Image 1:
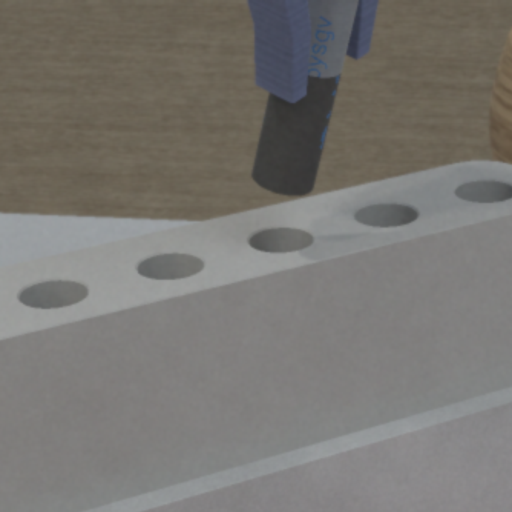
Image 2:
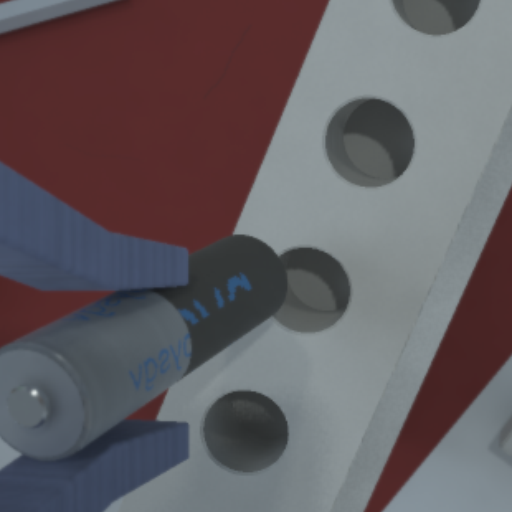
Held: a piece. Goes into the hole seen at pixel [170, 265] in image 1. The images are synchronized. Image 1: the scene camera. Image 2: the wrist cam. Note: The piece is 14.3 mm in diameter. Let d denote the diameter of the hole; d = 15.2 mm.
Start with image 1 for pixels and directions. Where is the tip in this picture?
[282, 182]
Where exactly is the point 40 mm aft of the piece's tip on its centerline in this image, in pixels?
[320, 14]
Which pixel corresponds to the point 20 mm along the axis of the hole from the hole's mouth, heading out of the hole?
[163, 182]
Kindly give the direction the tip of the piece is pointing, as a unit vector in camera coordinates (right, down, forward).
[-0.22, 0.82, 0.52]
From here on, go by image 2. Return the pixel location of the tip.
[246, 278]
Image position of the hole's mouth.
[369, 143]
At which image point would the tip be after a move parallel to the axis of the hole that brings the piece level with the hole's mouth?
[272, 260]
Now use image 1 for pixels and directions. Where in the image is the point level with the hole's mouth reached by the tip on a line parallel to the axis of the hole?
[285, 252]
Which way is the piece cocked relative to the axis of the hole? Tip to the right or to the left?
left
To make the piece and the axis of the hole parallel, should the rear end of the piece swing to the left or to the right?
left
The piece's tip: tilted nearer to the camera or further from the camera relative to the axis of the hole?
further
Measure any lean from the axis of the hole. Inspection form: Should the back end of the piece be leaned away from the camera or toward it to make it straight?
The back end should be leaned 4° away from the camera.
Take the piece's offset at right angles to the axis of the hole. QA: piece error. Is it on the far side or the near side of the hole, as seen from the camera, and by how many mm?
Far side, 3 mm
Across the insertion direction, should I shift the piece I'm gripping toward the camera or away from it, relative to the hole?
I should shift it toward the camera.
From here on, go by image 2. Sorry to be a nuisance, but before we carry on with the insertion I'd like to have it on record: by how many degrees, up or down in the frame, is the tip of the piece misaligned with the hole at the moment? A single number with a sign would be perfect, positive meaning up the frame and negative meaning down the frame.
+6°
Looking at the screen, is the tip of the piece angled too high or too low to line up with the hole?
Too high
